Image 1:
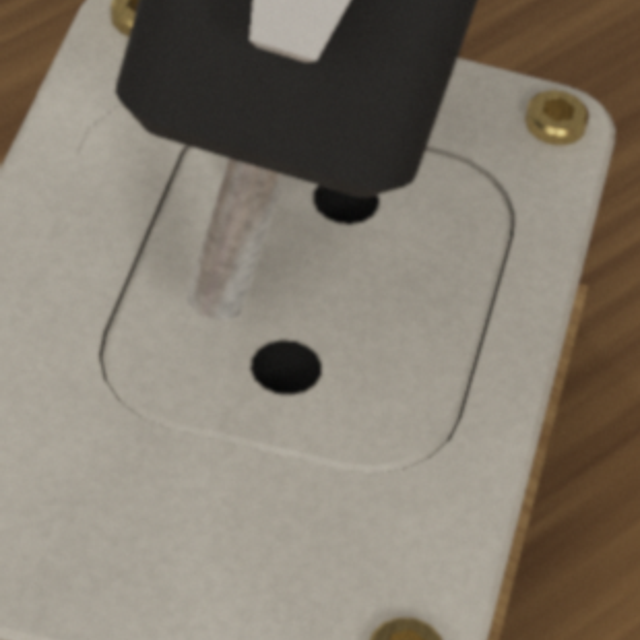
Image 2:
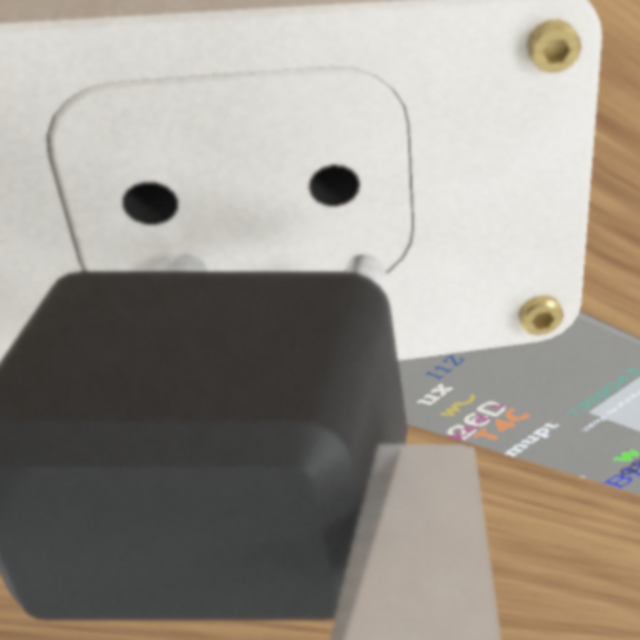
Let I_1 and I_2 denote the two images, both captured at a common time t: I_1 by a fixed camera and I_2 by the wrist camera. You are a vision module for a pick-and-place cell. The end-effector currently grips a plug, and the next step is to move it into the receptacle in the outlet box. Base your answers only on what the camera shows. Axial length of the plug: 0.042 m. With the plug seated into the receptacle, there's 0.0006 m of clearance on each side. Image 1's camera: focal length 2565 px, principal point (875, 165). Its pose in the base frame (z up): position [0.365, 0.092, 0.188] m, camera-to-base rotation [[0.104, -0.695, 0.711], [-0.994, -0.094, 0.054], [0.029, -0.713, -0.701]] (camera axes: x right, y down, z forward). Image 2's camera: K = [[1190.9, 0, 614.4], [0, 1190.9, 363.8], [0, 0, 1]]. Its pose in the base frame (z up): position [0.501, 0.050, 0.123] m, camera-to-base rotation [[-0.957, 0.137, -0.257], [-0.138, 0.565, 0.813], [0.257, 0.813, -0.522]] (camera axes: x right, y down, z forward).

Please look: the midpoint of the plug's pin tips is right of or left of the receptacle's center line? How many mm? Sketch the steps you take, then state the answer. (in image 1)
Tip at (234, 243), receptacle at (317, 280)
Gap along the axis ≈ 4.9 mm
Pushed straight in, it lands at (230, 282)
Its miss has a component of 86.3 px left
Scale that way ≈ 12.5 px/mm
Offset = 86.3 / 12.5 = 6.9 mm
=> 6.9 mm left

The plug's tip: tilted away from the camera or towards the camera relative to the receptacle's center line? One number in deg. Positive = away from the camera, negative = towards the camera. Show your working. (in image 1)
If it were straight, the plug would be seen about 41° from end-on
It's seen about 57° from end-on
Its tail end leans 57 - 41 = 16° away from the camera, so its tip points towards the camera
=> -16

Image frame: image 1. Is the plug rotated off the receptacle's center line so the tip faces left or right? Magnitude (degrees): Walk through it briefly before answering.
Tip at (234, 243)
10 mm back along its center line: (266, 140)
If it were straight, that would be at (243, 158)
The difference has a component of 20.1 px right
At about 13.19 px/mm, that's 20.1 / 13.19 = 1.5 mm
Its tail end leans asin(1.5 / 10) = 9° that way, so its tip points left
=> 9° left

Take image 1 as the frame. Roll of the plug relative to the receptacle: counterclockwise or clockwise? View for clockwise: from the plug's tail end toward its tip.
counterclockwise

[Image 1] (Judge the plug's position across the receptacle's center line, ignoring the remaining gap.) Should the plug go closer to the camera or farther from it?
Farther

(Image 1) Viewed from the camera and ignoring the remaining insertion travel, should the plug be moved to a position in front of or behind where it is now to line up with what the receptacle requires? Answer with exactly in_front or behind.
behind
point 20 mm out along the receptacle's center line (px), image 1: (341, 113)
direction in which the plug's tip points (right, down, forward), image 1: [-0.36, 0.82, 0.45]
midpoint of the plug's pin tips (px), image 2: (278, 268)
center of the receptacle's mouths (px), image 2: (244, 194)
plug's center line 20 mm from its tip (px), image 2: (231, 381)
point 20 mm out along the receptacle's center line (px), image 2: (258, 314)
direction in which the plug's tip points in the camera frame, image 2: [0.00, -0.60, 0.80]
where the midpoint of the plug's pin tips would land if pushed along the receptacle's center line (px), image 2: (274, 241)

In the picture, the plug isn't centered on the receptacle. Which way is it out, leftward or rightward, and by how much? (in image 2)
Rightward, 2.5 mm

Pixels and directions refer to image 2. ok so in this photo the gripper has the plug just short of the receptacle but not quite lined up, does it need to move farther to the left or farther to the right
farther to the left

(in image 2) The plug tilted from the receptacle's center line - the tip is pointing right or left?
right

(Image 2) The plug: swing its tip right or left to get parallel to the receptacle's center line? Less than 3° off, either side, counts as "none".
left
